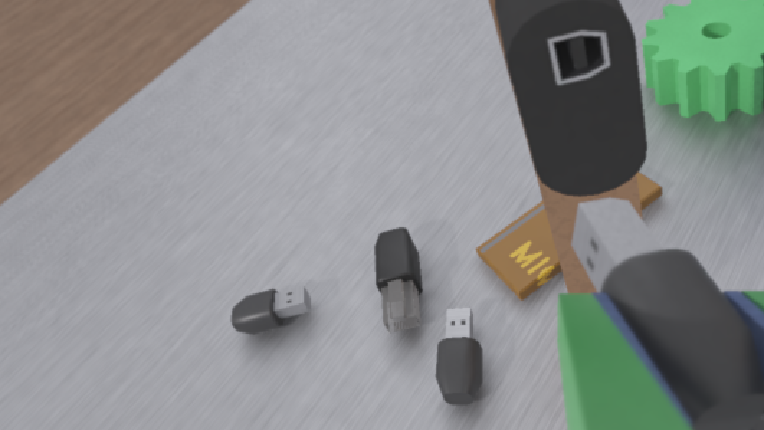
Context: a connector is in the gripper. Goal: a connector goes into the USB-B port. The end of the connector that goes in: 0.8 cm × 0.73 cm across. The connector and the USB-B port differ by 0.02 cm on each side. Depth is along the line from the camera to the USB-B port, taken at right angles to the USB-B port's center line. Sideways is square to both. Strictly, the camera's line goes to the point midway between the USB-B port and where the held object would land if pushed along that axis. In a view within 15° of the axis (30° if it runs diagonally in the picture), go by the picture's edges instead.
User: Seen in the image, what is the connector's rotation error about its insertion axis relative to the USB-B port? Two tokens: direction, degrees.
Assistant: clockwise 16

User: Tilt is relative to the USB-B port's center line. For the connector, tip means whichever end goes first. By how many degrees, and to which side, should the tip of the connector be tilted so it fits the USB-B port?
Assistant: 12° to the right

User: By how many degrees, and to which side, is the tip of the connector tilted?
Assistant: 12° to the left

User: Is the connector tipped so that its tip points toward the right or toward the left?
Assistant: Its tip points toward the left.

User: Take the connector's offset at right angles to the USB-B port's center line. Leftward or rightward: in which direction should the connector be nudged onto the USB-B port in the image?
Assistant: Rightward

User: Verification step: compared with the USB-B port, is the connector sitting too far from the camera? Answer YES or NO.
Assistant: YES

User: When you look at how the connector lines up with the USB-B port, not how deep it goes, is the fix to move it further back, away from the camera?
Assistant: No
